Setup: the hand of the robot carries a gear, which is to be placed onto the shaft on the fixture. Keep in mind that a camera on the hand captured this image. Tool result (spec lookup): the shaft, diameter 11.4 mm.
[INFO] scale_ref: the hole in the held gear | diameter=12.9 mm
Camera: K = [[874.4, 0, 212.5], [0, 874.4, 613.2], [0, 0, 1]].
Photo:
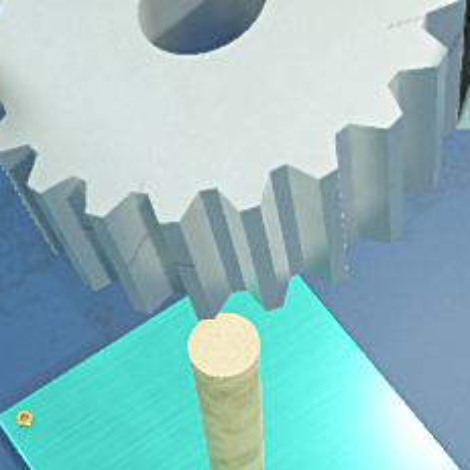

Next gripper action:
Swing the gear's rear end 8° right, pivoting on its bottom. Shift the gear 3.5 mm left and 1.3 mm towards the camera. Then guide it straight on.
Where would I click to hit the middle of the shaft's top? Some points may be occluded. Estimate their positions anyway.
(223, 344)
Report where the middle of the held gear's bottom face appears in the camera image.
(232, 125)
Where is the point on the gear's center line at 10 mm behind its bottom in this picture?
(213, 48)
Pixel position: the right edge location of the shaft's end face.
(259, 341)
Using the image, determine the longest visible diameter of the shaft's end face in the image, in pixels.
72
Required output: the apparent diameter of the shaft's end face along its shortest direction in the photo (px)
63
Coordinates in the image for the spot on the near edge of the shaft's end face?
(226, 376)
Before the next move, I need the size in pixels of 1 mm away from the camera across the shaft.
5.6
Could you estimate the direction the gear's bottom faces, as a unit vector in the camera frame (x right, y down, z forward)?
[0.21, 0.25, 0.95]
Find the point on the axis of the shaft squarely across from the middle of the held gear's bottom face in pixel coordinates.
(201, 138)
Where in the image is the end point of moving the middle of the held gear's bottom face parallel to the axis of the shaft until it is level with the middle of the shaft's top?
(245, 335)
